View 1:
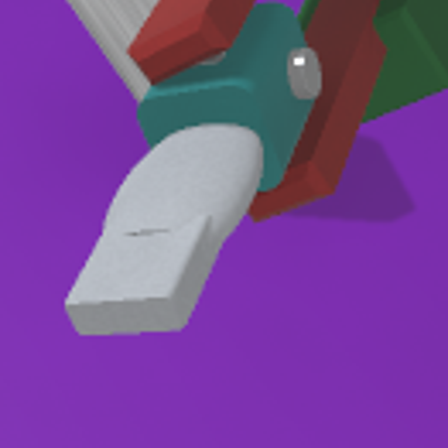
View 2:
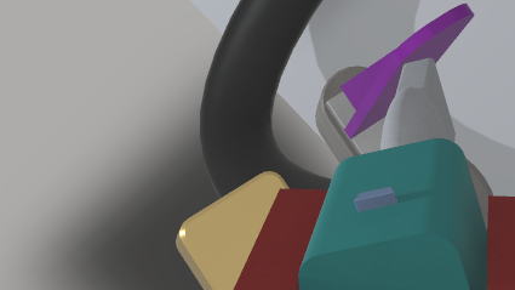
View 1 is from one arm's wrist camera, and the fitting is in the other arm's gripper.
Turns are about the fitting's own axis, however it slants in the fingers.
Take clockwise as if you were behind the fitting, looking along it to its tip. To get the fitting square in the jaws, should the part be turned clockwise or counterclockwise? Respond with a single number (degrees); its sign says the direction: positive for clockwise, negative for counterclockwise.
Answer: 16
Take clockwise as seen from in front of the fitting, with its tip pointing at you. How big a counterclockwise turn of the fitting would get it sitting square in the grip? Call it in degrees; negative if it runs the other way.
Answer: 16
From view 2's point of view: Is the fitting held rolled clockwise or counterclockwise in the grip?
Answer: counterclockwise
